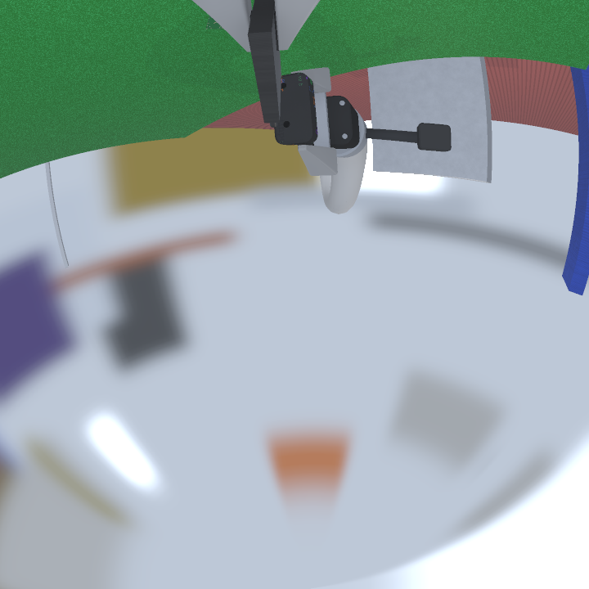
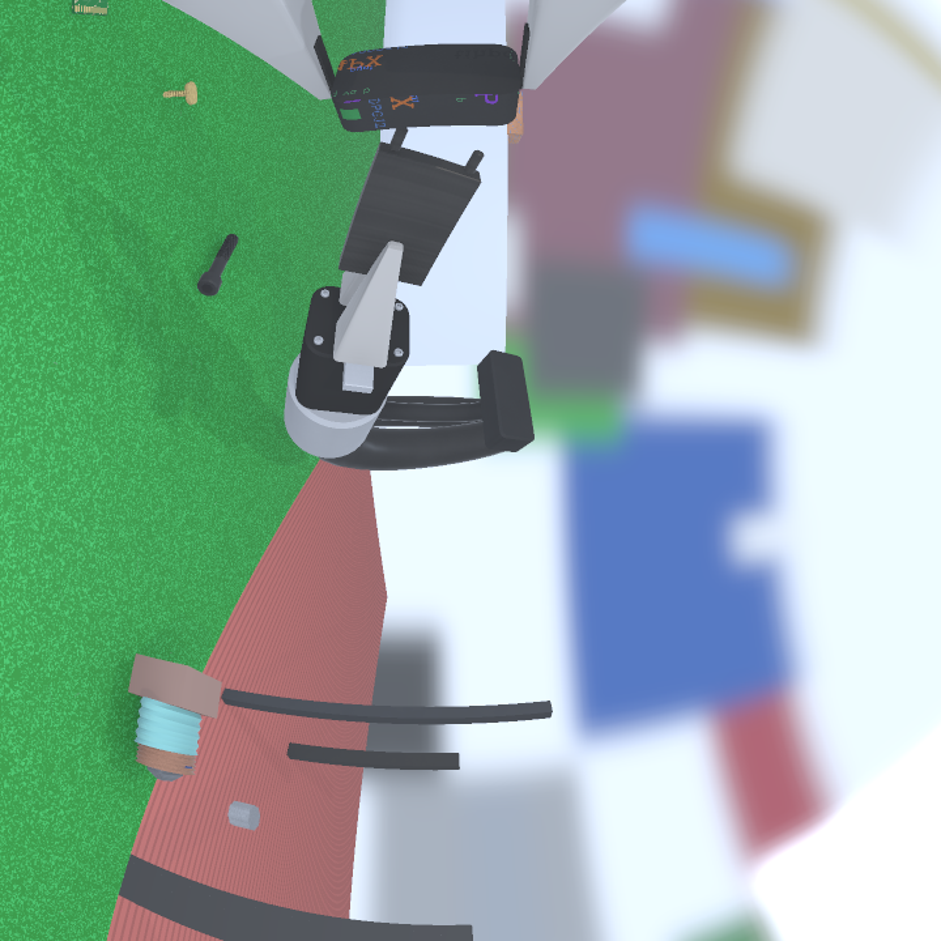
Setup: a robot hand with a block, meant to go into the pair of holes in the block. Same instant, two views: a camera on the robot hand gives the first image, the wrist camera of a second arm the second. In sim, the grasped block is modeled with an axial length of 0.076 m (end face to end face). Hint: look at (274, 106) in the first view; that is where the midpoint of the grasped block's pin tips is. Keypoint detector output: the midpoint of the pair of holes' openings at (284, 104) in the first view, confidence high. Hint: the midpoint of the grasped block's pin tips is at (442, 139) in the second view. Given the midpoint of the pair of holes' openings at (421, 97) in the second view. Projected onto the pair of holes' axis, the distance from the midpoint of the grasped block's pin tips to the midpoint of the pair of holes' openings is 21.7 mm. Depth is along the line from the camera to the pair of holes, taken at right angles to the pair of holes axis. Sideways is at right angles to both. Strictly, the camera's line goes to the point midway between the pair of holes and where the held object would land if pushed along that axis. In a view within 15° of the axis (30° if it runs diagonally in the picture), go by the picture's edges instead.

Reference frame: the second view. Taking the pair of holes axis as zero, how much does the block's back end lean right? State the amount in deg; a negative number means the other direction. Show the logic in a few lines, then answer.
Tip at (442, 139)
50 mm back along its center line: (397, 232)
If it were straight, that would be at (448, 209)
The difference has a component of 51.3 px left
At about 2.21 px/mm, that's 51.3 / 2.21 = 23.2 mm
Its back end leans asin(23.2 / 50) = 28° that way, so its tip points right
=> -28

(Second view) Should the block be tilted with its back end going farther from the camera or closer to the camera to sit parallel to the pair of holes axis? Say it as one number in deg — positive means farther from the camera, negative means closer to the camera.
+20

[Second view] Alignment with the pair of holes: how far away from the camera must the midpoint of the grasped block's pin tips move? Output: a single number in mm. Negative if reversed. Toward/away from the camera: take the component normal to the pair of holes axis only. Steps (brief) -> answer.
The second view: tip at (442, 139), pair of holes at (421, 97)
The first view: tip at (274, 106), pair of holes at (284, 104)
Let g be the gap along the axis, d the offset away from the second view's camera, and s the offset to the right in the second view
s ≈ 5.7 mm
In the second view it looks 17.8 mm out along the axis: 0.76 g - 0.65 d + 0.02 s = 17.8
In the first view it looks 5.3 mm out along the axis: 0.42 g + 0.8 d - 0.42 s = 5.3
Solving: g = 21.7 mm, d = -1.8 mm
=> +1.8

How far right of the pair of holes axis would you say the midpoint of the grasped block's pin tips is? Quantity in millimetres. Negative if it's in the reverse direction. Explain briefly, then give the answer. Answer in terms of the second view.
Tip at (442, 139), pair of holes at (421, 97)
Gap along the axis ≈ 21.7 mm
Pushed straight in, it lands at (439, 98)
Its miss has a component of 17.5 px right
Scale that way ≈ 3.08 px/mm
Offset = 17.5 / 3.08 = 5.7 mm
=> +5.7

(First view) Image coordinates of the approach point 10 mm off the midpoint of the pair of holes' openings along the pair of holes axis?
(279, 102)

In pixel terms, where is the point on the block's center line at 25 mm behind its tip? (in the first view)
(271, 81)

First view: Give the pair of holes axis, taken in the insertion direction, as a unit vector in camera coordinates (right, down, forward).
[0.35, -0.44, 0.83]

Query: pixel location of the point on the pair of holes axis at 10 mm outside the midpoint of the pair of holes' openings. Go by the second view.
(423, 116)

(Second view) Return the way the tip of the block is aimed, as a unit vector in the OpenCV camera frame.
[0.43, -0.34, -0.83]

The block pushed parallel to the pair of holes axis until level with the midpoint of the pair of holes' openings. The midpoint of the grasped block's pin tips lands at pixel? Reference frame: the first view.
(286, 111)

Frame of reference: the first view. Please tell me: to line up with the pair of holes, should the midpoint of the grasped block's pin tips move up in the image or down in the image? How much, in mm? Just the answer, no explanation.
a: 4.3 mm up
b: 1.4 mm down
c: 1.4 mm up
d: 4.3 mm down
a

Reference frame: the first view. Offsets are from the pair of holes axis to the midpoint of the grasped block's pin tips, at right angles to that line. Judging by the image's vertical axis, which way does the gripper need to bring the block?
Up

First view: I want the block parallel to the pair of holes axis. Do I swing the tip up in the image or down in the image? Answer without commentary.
Up

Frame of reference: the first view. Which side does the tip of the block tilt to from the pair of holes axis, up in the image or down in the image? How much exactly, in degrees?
33° down
